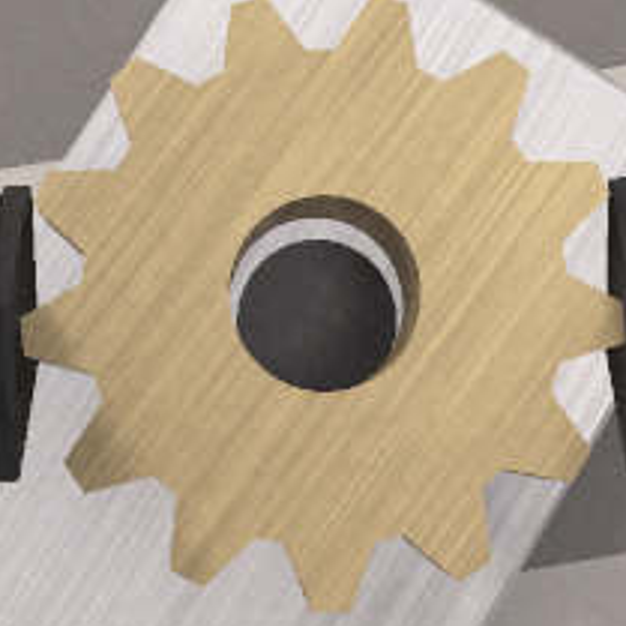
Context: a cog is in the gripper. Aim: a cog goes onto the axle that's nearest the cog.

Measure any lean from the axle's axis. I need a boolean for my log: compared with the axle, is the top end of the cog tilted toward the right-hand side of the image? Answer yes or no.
yes
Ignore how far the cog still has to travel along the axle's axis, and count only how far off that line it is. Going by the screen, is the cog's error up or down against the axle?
The error is up on the screen.
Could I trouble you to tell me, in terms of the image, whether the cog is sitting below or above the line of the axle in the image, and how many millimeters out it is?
Above, 0.8 mm
